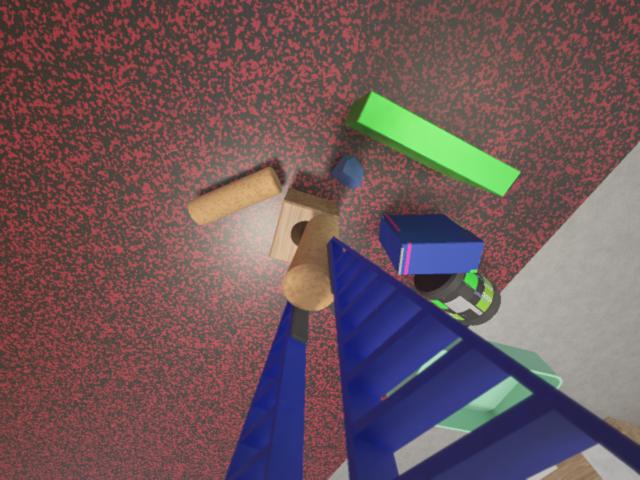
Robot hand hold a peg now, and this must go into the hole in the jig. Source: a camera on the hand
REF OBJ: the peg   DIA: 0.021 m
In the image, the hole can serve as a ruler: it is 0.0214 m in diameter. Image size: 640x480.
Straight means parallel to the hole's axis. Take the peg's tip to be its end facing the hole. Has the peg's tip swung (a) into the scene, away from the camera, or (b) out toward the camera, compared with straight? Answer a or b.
a
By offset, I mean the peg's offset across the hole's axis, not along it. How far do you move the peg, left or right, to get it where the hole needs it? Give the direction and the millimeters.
11 mm left
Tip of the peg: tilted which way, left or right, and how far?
6° to the right
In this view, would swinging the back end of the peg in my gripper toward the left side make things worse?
Yes
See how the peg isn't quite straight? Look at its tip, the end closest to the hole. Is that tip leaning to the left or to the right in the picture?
Right
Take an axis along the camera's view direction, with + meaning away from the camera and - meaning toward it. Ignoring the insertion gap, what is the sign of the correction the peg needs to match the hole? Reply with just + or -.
+
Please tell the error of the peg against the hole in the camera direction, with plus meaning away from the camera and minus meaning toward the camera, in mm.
-10 mm
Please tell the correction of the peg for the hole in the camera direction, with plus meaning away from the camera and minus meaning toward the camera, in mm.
+10 mm
